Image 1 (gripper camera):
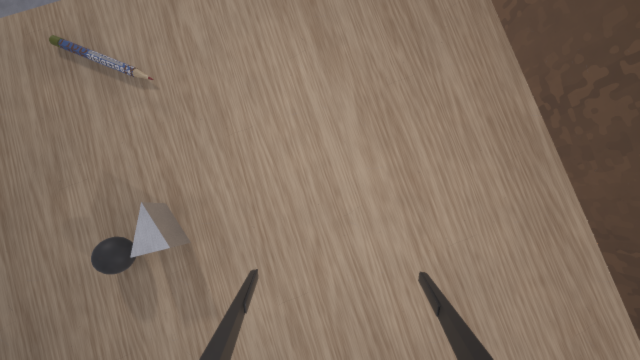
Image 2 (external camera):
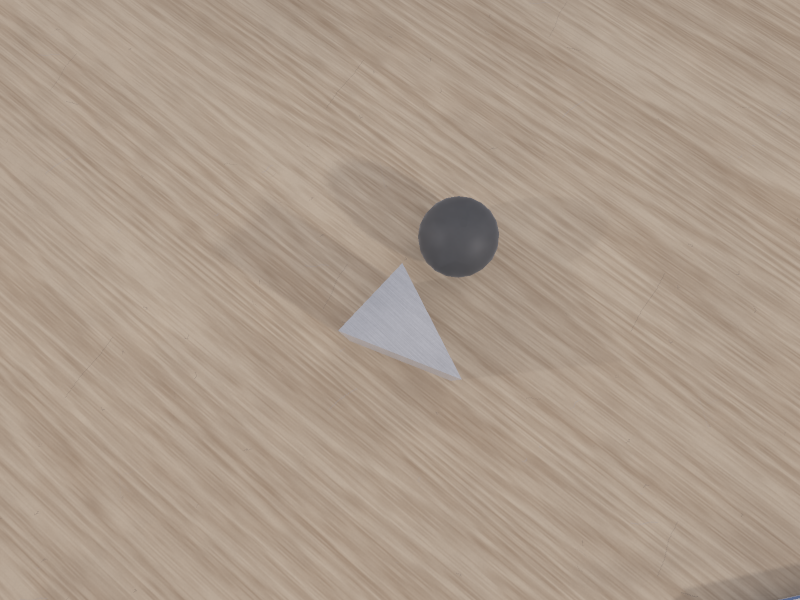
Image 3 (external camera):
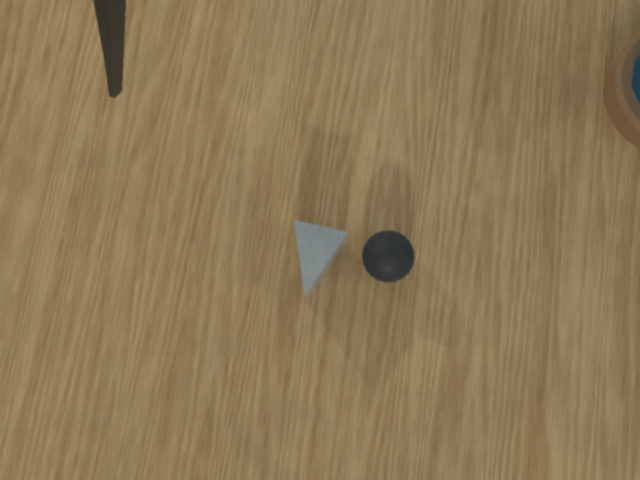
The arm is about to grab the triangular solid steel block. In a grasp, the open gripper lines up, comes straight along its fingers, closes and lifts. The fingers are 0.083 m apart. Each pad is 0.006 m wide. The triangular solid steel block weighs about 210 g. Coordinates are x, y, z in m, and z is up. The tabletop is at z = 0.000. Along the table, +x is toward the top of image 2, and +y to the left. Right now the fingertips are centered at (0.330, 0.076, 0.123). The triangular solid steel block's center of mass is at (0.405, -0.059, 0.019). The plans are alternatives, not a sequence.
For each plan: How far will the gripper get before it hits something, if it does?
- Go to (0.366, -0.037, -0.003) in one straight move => About 0.145 m
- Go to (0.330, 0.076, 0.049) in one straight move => All the way
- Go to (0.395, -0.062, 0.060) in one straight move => All the way
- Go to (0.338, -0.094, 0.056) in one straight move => All the way
